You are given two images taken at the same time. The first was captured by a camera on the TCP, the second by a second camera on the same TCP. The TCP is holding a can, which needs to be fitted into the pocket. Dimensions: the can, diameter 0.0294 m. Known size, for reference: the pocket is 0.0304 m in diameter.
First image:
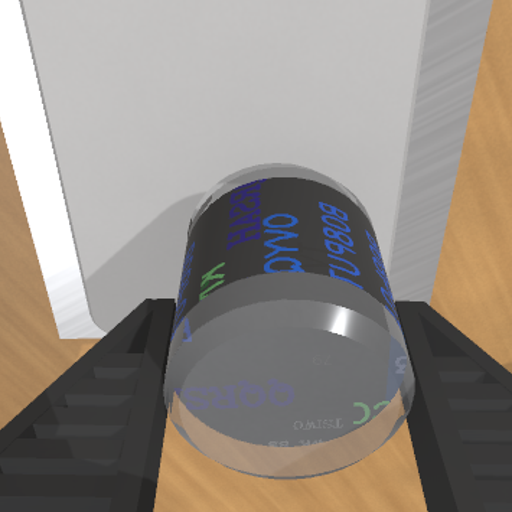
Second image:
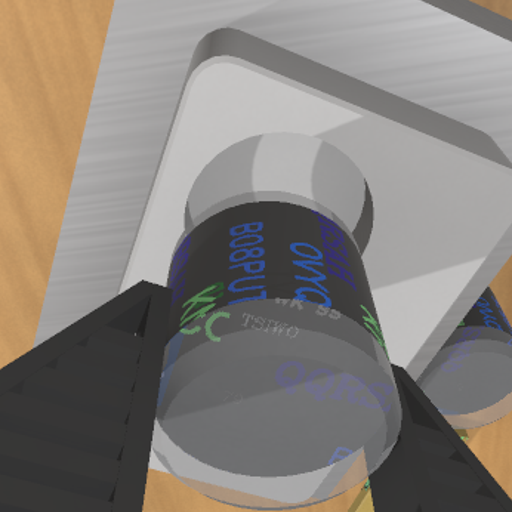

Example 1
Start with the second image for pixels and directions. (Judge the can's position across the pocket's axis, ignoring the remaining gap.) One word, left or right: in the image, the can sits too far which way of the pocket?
left

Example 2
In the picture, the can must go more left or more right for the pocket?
More right

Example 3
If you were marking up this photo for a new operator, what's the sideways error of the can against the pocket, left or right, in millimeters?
Left, 3 mm

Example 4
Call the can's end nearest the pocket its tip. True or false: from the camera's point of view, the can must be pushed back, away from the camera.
False

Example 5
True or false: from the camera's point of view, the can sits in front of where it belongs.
False
